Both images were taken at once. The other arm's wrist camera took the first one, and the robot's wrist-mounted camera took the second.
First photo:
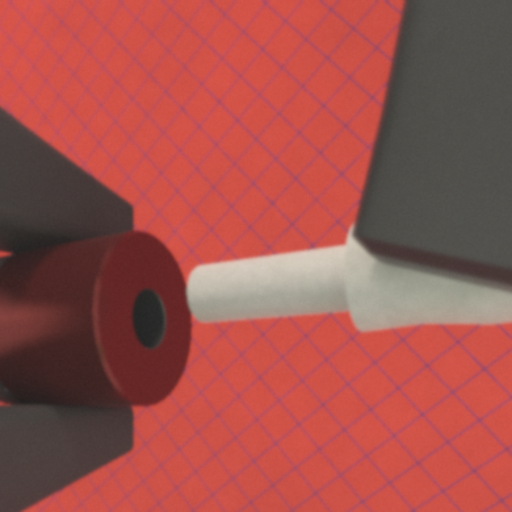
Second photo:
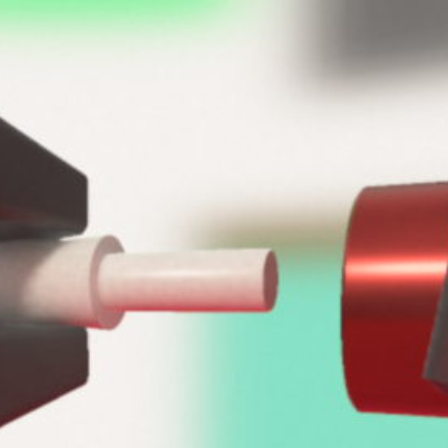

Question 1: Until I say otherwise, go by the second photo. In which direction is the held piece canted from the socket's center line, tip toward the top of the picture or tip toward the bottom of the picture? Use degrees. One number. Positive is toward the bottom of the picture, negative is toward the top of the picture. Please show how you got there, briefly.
Tip at x=270, y=280
20 mm back along its center line: x=88, y=283
If it were straight, that would be at x=88, y=283
The difference has a component of 0.0 px toward the top of the picture
At about 9.09 px/mm, that's 0.0 / 9.09 = 0.0 mm
Its rear end leans asin(0.0 / 20) = 0° that way
Final answer: 0
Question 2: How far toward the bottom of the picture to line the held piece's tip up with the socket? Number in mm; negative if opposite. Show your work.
Tip at x=270, y=280, socket at x=360, y=300
Gap along the axis ≈ 8.1 mm
Pushed straight in, it lands at x=357, y=279
Its miss has a component of 21.2 px toward the top of the picture
Scale that way ≈ 10.64 px/mm
Offset = 21.2 / 10.64 = 2.0 mm
Final answer: 2.0
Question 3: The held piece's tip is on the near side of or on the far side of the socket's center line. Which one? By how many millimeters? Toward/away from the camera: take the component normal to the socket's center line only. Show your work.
The second photo: tip at x=270, y=280, socket at x=360, y=300
The first photo: tip at x=200, y=294, socket at x=149, y=318
Let g be the gap along the axis, d the offset away from the second photo's camera, and s the offset downward in the second photo
s ≈ -2.0 mm
In the second photo it looks 8.3 mm out along the axis: 0.99 g - 0.15 d = 8.3
In the first photo it looks -2.2 mm across the axis (down is positive): 0.98 d + 0.21 s = -2.2
Solving: g = 8.1 mm, d = -1.8 mm
Final answer: near side, 1.8 mm
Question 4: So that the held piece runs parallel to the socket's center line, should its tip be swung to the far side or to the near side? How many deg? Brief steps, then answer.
Tip at x=270, y=280
20 mm back along its center line: x=88, y=283
If it were straight, that would be at x=88, y=283
The difference has a component of 0.0 px to the near side
At about 4.07 px/mm, that's 0.0 / 4.07 = 0.0 mm
Its rear end leans asin(0.0 / 20) = 0° that way
Final answer: 0 deg
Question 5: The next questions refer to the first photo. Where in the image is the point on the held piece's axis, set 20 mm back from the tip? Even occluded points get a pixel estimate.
x=392, y=273
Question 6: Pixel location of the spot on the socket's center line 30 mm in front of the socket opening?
x=419, y=295
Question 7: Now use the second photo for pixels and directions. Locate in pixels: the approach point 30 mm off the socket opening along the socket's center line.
x=80, y=301
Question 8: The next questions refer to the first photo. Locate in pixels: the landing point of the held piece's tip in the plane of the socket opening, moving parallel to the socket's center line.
x=141, y=301
